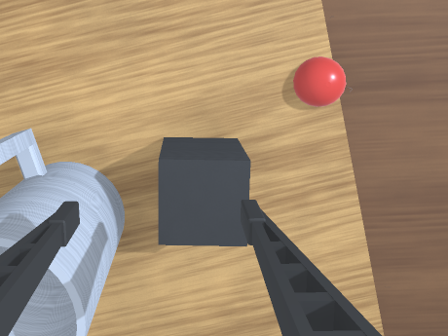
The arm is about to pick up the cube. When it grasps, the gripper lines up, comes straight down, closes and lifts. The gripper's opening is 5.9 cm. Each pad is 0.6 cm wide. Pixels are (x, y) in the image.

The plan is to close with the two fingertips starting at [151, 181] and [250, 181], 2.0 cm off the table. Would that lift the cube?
Yes.
